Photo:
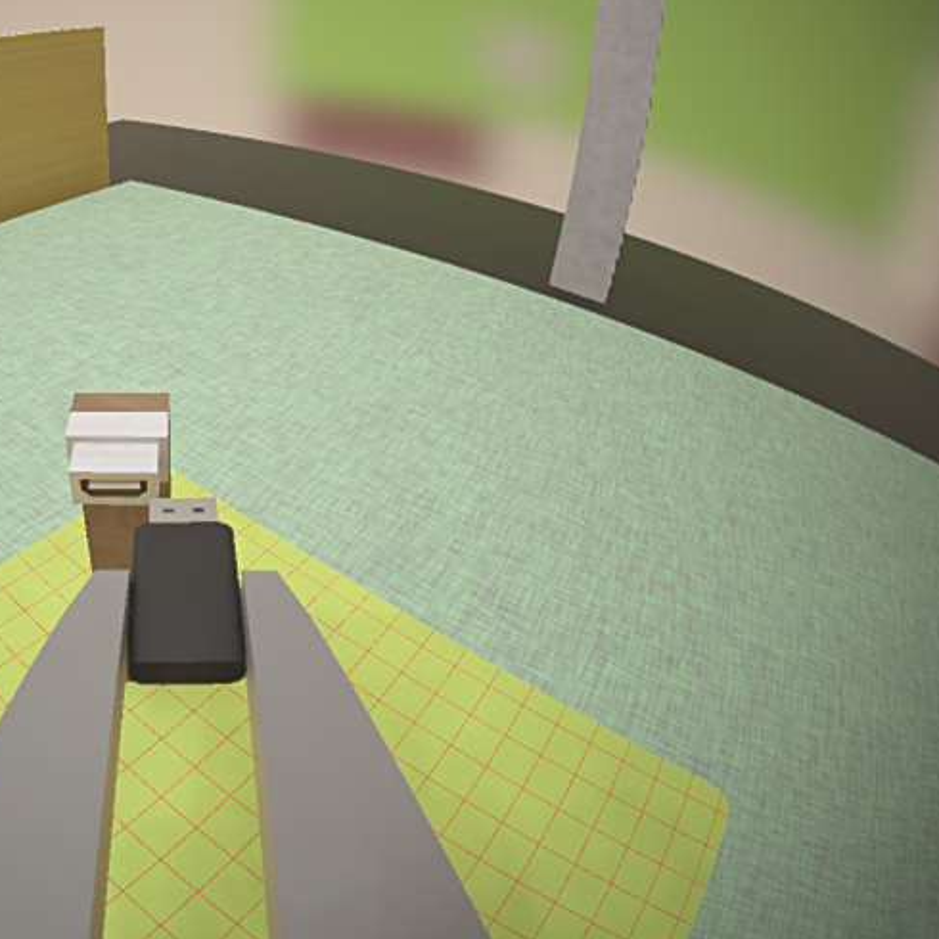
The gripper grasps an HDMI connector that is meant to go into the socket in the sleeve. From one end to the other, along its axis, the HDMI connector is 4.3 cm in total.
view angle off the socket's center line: 42 degrees
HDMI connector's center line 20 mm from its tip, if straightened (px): (182, 576)
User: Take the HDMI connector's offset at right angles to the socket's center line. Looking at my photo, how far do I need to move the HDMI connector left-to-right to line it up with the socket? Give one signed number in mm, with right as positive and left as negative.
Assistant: -15 mm
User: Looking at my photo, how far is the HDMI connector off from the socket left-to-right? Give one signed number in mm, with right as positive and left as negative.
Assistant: +15 mm
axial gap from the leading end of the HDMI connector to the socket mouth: 4 mm
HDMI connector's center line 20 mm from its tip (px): (184, 573)
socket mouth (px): (113, 488)
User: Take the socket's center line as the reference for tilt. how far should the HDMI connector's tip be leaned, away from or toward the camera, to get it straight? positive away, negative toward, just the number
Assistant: -3°
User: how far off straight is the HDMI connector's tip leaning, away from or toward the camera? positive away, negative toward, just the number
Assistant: +3°
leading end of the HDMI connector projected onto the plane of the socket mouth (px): (183, 492)
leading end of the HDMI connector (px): (183, 505)
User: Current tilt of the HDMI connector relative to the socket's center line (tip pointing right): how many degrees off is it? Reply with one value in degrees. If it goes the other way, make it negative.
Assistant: -1
